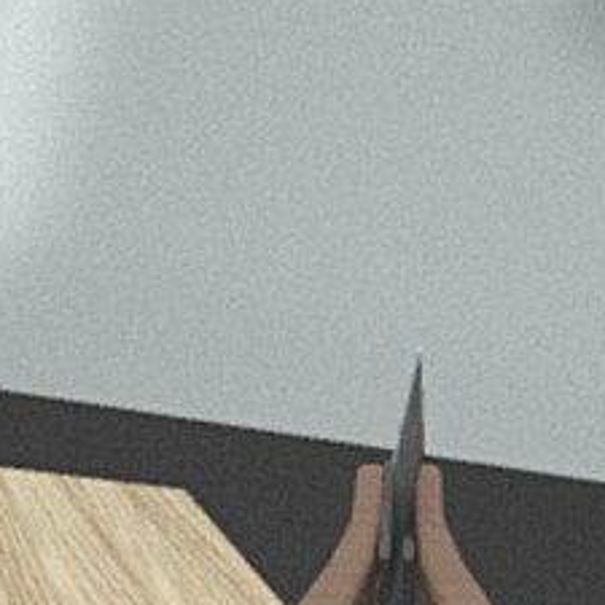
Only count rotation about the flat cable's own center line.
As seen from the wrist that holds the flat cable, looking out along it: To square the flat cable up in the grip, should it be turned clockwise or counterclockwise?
Counterclockwise
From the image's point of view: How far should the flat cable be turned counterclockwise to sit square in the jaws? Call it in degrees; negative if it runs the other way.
+12
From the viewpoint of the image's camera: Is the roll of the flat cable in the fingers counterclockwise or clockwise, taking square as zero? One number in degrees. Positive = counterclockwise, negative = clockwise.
-12
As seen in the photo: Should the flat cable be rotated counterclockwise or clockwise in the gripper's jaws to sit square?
Counterclockwise
